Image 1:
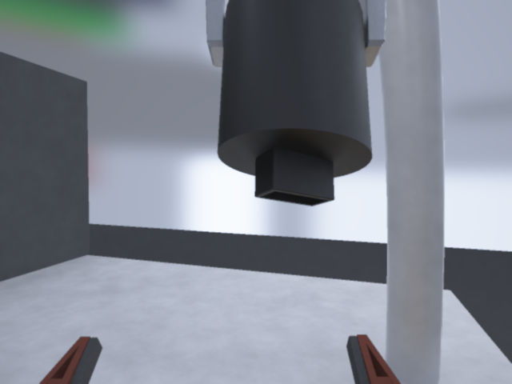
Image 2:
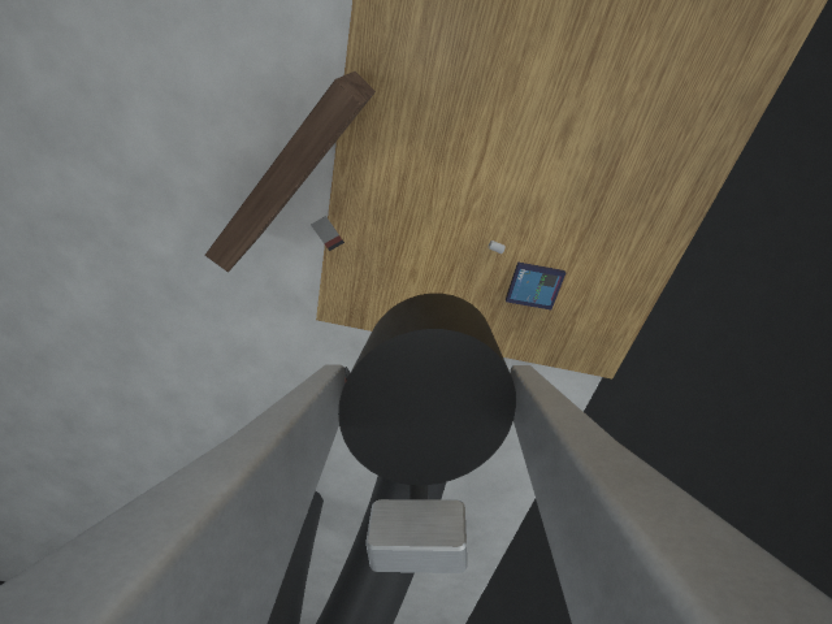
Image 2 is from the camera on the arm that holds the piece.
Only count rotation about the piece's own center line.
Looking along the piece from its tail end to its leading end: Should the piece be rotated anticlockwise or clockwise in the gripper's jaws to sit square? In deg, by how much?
31 deg clockwise

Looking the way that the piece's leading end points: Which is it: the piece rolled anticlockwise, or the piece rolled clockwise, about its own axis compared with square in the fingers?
anticlockwise

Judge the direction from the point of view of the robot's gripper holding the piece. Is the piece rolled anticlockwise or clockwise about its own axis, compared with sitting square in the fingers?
anticlockwise

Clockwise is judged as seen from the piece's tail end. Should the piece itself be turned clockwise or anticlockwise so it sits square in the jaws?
clockwise

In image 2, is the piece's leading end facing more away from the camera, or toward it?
away
